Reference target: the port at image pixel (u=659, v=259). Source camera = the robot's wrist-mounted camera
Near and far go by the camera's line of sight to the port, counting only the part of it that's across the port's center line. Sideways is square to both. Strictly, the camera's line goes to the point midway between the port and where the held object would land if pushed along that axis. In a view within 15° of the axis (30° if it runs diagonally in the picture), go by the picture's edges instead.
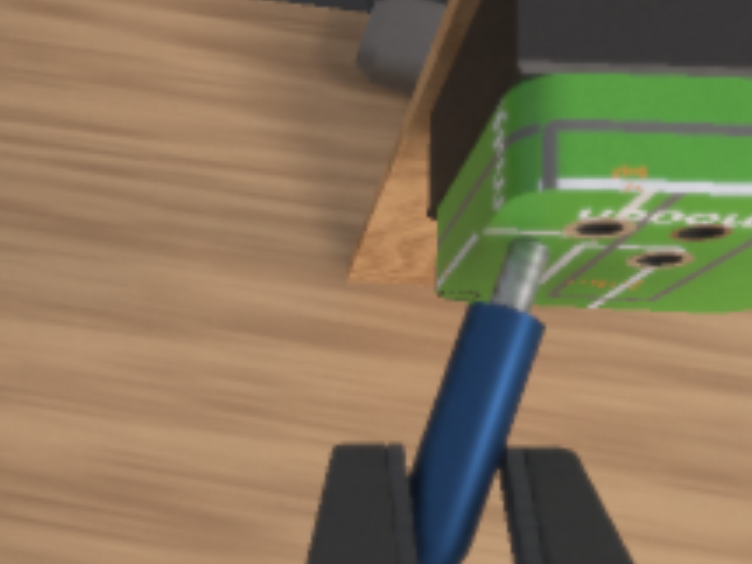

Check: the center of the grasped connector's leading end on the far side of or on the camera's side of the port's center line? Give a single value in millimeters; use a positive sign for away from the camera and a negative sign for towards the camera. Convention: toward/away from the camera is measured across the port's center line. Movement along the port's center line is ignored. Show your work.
Tip at [531, 242], port at [659, 259]
Gap along the axis ≈ 0.7 mm
Pushed straight in, it lands at [531, 237]
Its miss has a component of 28.5 px towards the camera
Scale that way ≈ 2.03 px/mm
Offset = 28.5 / 2.03 = 14.0 mm
Answer: -14.0
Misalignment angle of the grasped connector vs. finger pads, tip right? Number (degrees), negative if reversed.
19
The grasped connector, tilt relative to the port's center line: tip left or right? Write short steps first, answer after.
Tip at [531, 242]
30 mm back along its center line: [460, 448]
If it were straight, that would be at [529, 462]
The difference has a component of 67.4 px left
At about 7.88 px/mm, that's 67.4 / 7.88 = 8.6 mm
Its tail end leans asin(8.6 / 30) = 17° that way, so its tip points right
Answer: right
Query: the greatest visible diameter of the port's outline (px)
47
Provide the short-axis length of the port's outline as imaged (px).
11
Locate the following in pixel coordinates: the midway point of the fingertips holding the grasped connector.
[450, 451]
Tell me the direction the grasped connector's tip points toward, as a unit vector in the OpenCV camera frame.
[0.35, -0.93, 0.10]
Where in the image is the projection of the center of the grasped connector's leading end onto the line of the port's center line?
[660, 264]
